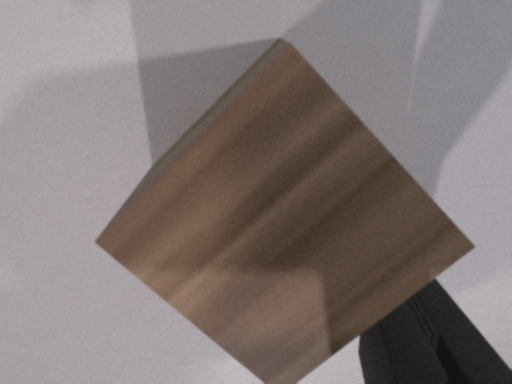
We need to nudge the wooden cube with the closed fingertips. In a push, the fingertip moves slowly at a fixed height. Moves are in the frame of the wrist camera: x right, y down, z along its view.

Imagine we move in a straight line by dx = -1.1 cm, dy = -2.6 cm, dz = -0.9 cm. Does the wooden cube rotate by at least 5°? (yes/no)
yes

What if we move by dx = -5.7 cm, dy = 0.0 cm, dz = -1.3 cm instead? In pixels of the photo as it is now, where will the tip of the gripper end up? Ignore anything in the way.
(118, 333)

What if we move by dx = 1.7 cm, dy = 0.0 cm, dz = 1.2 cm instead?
(450, 302)
